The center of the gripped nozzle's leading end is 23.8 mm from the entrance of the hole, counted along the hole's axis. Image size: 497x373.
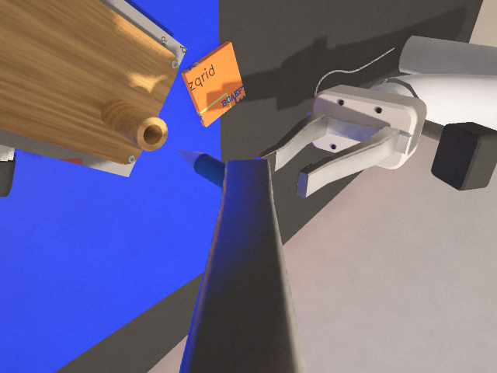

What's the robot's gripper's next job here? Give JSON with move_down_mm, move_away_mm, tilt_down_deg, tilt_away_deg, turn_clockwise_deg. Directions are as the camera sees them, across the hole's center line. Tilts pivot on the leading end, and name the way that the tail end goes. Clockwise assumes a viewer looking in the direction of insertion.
{"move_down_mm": -0.2, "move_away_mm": -0.2, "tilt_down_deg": 0, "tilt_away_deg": 0, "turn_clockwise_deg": 0}

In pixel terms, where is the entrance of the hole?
[153, 134]

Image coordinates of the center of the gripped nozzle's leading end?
[179, 150]

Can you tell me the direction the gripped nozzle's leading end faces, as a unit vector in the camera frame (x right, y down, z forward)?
[-0.72, -0.40, 0.57]

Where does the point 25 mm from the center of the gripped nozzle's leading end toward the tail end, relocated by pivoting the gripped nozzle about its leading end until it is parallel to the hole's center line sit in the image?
[213, 170]

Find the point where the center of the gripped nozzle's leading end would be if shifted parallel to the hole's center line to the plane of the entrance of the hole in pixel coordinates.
[153, 135]

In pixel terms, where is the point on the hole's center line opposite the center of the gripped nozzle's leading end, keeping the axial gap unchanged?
[179, 150]

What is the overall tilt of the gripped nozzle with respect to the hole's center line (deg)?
0.4 deg
